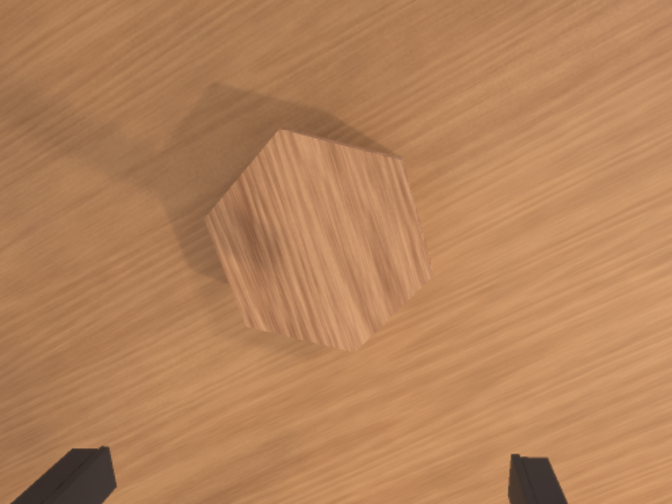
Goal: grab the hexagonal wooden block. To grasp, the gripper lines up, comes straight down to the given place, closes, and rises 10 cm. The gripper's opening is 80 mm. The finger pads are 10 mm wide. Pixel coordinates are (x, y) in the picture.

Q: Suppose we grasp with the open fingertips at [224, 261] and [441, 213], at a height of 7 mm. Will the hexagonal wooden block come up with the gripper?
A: Yes
